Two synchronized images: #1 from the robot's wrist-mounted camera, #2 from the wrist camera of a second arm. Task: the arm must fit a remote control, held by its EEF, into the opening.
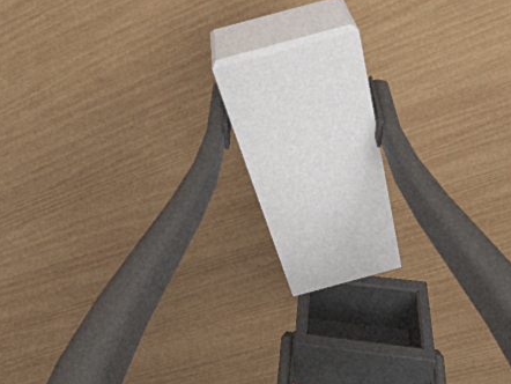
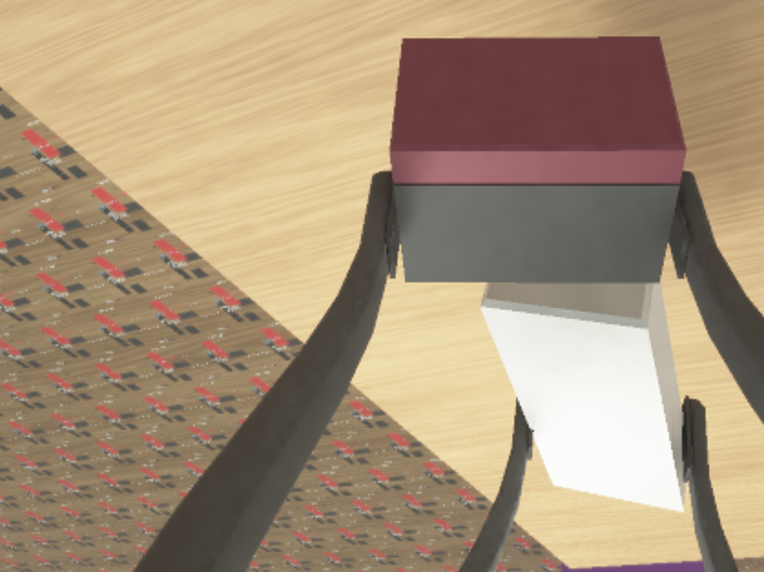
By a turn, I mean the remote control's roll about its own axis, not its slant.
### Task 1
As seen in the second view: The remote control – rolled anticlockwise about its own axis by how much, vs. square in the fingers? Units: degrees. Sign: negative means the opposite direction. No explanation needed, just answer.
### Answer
-7
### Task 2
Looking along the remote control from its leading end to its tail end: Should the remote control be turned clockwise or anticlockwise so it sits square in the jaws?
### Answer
Anticlockwise
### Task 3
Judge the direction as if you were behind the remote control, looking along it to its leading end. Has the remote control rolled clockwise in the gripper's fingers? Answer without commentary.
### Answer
No
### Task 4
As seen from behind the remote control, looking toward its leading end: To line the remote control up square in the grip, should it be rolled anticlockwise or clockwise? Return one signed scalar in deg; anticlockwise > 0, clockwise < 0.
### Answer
-7
